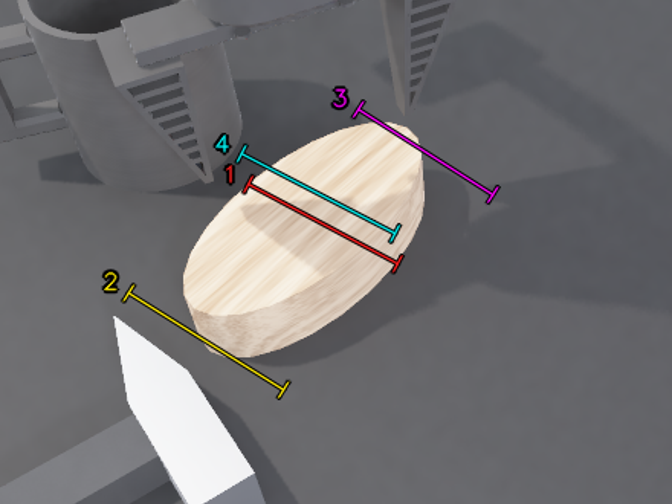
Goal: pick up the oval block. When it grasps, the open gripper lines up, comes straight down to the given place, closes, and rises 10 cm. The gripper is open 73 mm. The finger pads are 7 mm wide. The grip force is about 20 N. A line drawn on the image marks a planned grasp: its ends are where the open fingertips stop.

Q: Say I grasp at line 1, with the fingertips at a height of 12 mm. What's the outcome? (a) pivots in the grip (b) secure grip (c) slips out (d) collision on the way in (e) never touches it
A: b
